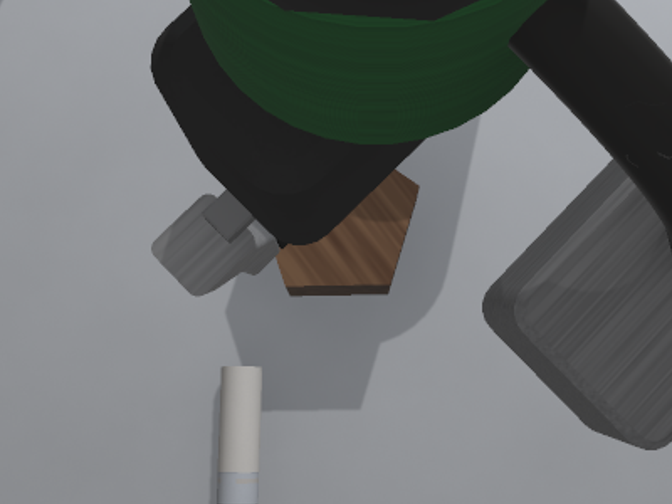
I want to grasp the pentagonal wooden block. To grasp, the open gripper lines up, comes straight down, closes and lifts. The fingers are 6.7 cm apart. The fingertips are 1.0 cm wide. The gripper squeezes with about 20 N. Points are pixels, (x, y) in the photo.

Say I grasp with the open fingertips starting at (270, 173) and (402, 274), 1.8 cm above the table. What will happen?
It's held firmly, and lifts cleanly.
